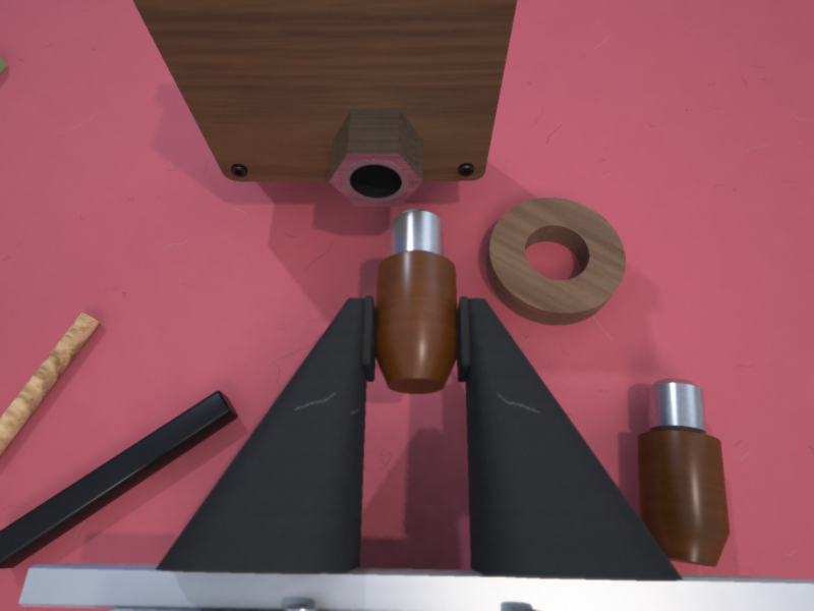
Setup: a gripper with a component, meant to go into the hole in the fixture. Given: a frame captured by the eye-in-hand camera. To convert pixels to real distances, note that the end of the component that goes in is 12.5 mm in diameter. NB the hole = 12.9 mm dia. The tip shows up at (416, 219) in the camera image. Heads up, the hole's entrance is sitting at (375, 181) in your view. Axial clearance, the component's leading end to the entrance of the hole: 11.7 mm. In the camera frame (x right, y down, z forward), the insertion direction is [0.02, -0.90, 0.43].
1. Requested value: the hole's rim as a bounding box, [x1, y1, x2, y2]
[349, 164, 401, 197]
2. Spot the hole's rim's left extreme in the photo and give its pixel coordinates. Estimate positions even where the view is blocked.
(349, 181)
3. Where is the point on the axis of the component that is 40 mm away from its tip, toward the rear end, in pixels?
(416, 384)
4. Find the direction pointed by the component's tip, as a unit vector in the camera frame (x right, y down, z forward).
[0.02, -0.90, 0.43]
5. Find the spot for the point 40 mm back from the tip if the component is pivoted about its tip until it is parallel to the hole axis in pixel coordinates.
(416, 384)
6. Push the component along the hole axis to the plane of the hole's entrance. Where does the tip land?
(416, 179)
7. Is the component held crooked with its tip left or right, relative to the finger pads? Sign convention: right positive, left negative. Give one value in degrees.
0.0
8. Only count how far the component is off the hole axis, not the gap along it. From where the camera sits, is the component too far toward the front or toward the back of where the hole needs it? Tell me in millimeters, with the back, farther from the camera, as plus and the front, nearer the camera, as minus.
-1.2 mm
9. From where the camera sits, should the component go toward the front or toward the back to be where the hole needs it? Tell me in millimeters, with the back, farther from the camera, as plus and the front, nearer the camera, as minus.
+1.2 mm
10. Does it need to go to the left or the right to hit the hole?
left
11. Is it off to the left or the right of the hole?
right
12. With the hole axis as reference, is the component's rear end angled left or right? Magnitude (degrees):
0.0°
